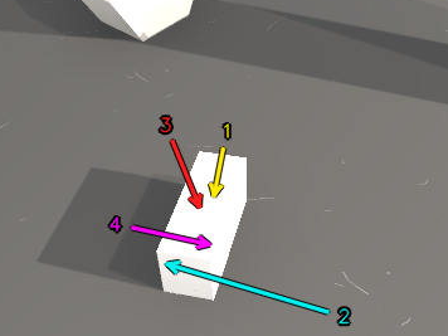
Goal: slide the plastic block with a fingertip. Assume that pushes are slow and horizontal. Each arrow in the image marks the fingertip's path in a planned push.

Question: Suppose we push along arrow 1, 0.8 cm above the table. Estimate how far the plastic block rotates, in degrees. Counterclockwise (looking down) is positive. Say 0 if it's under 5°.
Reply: 0
